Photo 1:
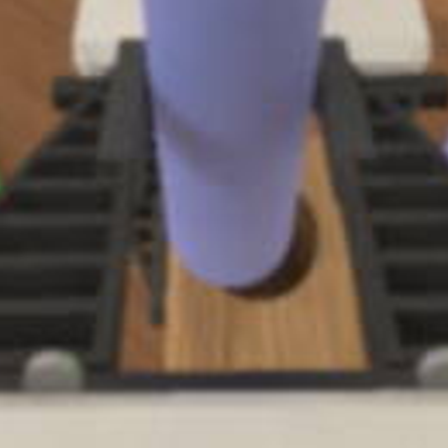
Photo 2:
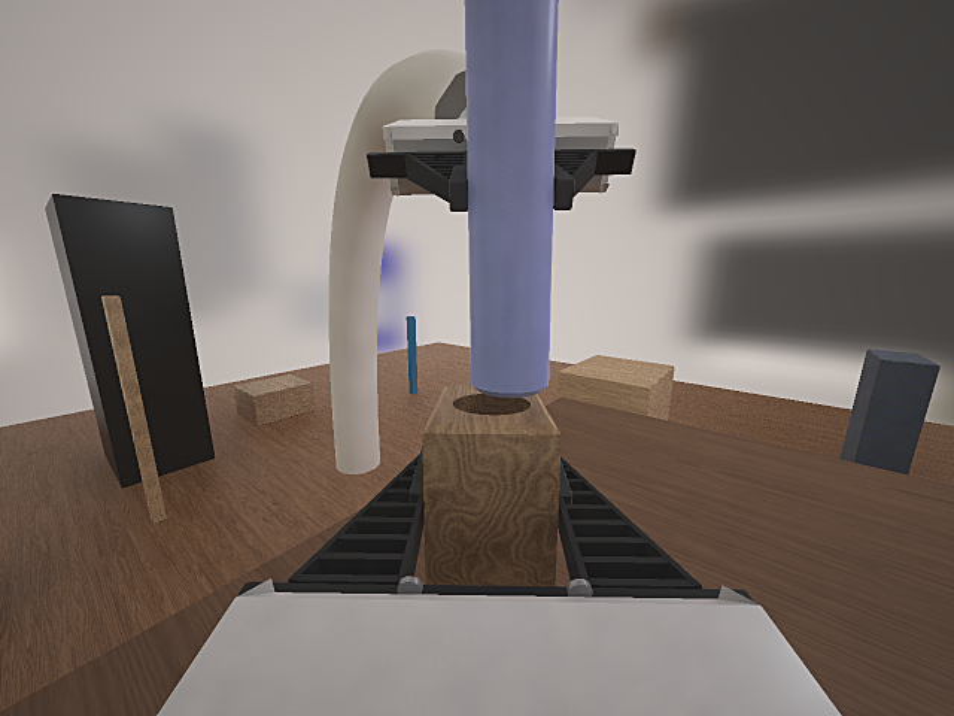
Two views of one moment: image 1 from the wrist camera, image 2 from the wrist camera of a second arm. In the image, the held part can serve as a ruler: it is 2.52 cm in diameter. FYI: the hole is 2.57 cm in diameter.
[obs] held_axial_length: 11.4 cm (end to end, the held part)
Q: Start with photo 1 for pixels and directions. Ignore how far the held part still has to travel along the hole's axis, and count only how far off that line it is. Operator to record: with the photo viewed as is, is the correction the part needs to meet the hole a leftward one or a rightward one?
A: Rightward
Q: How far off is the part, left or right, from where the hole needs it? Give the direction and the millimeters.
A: 5.8 mm left
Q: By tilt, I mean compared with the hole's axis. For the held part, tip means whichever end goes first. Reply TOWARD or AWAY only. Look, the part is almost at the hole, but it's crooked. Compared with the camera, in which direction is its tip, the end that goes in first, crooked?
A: TOWARD
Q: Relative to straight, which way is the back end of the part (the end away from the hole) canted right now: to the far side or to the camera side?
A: Far side
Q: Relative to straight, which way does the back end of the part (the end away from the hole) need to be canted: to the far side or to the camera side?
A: Camera side
